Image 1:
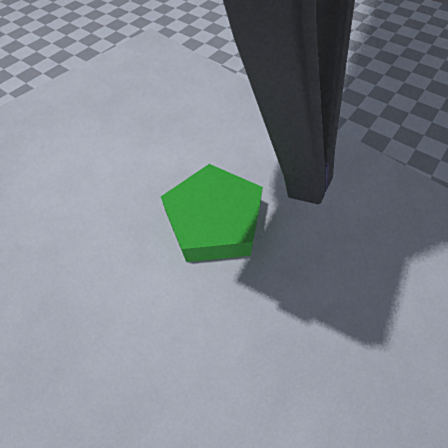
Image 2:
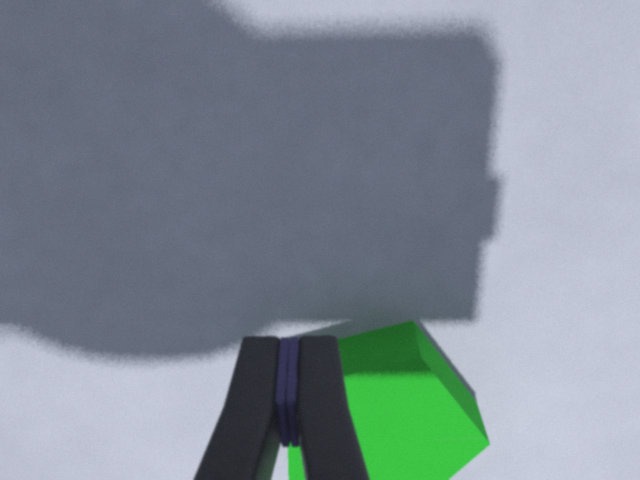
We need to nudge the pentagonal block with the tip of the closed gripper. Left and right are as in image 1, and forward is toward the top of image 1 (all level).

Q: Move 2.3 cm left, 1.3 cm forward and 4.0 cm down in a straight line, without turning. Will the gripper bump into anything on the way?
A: Yes.
